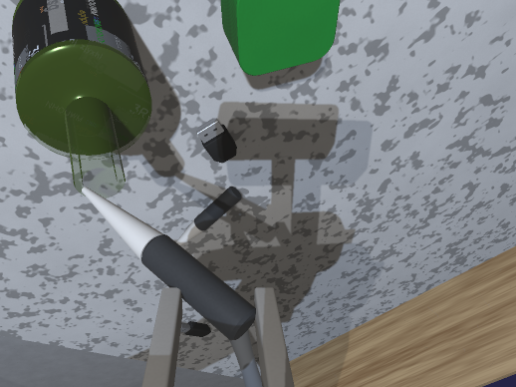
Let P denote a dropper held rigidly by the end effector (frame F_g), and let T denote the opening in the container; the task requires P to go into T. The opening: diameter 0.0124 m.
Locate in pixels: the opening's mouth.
[99, 181]
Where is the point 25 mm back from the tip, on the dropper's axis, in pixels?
[133, 231]
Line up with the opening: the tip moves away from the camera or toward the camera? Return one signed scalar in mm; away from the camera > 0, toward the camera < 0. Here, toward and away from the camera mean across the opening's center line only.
+5
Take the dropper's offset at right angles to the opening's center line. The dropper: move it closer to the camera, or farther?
Farther
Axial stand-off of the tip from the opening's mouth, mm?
8 mm
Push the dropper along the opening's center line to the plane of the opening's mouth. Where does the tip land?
[81, 172]
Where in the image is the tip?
[84, 189]
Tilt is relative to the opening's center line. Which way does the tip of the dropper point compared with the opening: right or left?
Left
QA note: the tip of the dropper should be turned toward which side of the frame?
Right
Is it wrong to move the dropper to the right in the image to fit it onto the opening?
No
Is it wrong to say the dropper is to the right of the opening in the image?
Yes
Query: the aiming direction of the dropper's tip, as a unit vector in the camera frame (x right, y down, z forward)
[-0.73, -0.61, 0.31]
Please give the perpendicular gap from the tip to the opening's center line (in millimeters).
7 mm
